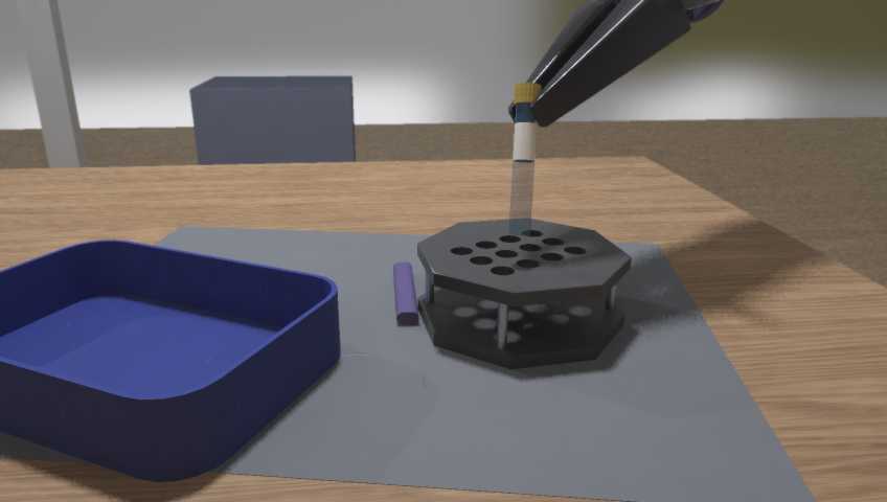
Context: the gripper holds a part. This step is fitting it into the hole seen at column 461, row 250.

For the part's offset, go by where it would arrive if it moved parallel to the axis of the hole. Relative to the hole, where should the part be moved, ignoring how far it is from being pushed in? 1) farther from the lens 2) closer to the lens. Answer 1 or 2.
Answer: 1

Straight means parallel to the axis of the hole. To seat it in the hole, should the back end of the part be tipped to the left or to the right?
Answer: left

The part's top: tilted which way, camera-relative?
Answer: Away from the camera.

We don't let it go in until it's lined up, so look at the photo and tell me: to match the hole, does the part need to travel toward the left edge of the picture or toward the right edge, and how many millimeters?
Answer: Toward the left edge, 30 mm
